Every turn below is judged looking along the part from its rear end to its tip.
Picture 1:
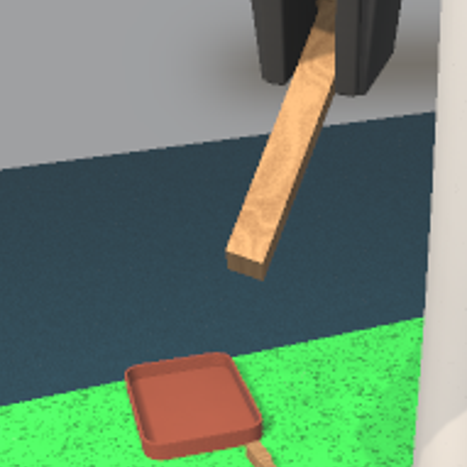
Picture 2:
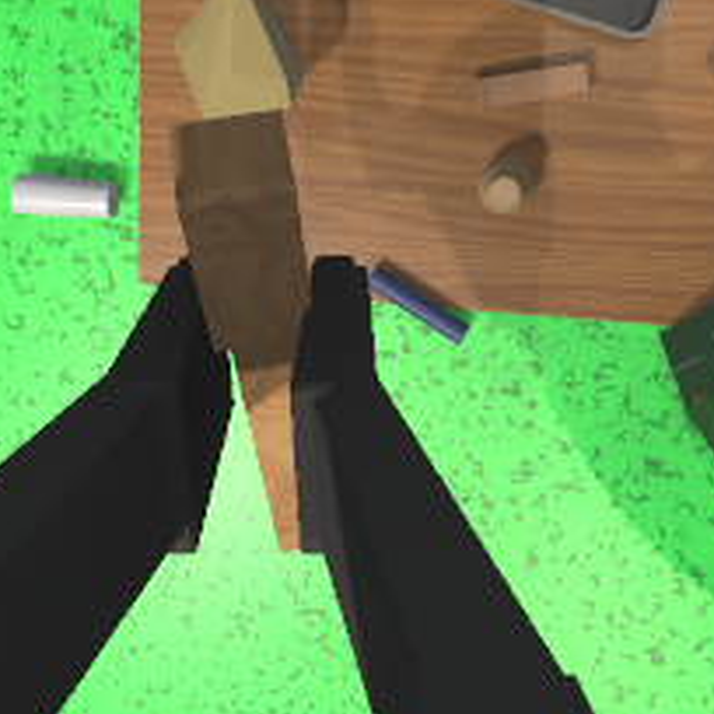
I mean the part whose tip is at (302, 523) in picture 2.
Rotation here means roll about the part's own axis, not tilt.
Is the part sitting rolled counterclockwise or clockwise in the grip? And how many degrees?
Counterclockwise, 13 degrees
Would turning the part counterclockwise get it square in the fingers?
No
